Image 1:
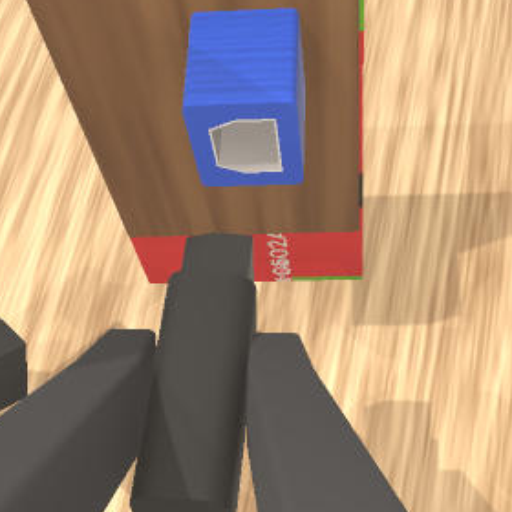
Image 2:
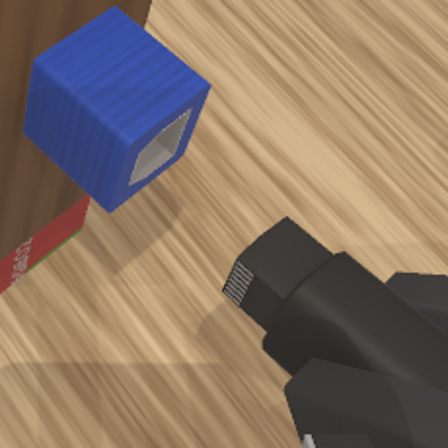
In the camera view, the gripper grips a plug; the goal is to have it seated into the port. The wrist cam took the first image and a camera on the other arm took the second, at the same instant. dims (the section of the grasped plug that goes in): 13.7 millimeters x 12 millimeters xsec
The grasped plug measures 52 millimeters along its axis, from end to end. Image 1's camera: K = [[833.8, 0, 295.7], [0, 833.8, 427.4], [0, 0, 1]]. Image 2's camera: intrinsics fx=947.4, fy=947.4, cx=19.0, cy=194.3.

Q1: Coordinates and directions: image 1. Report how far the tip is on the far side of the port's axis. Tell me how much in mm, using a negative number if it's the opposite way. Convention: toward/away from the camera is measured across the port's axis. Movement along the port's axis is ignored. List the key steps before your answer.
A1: Image 1: tip at (221, 256), port at (246, 147)
Image 2: tip at (251, 257), port at (158, 150)
Let g be the gap along the axis, d the offset away from image 1's camera, and s the offset to the right in image 1
s ≈ -3.5 mm
In image 1 it looks 19.4 mm out along the axis: 0.76 g + 0.65 d + 0.01 s = 19.4
In image 2 it looks 3.0 mm across the axis (down is positive): 0.69 d - 0.72 s = 3.0
Solving: g = 25.0 mm, d = 0.7 mm
Final answer: 0.7
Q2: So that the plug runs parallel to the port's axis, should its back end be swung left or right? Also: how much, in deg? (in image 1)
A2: Right, 3°
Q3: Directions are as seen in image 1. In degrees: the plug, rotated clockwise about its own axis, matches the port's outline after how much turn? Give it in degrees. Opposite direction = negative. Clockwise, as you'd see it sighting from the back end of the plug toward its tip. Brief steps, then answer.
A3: Across its tip, its midline runs from (188, 254) to (253, 259)
Matched to the port, that would run from (189, 256) to (253, 257)
So it's rolled about 6° clockwise
Final answer: -6
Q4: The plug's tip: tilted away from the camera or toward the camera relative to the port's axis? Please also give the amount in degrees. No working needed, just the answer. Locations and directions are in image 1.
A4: Away, 5°
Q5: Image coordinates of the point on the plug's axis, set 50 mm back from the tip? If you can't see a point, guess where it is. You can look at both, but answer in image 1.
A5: (185, 509)
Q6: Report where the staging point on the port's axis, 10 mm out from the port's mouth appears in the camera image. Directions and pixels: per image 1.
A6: (243, 189)
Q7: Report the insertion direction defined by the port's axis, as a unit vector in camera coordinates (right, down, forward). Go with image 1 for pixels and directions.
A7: [0.02, -0.92, 0.38]
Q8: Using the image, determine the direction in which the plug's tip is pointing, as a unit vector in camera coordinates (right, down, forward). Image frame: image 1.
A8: [0.07, -0.88, 0.46]
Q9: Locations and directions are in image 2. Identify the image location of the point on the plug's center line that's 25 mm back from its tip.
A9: (371, 361)
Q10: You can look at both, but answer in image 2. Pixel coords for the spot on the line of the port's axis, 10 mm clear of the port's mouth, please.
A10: (199, 187)
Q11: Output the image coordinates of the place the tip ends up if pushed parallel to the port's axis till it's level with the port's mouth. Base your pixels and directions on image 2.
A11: (144, 161)
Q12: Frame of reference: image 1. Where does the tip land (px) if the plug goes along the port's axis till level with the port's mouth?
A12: (228, 148)
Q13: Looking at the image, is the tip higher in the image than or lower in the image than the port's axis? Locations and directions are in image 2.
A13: Lower
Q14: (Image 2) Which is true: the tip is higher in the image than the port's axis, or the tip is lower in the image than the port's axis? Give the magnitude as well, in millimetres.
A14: Lower, 3.0 mm
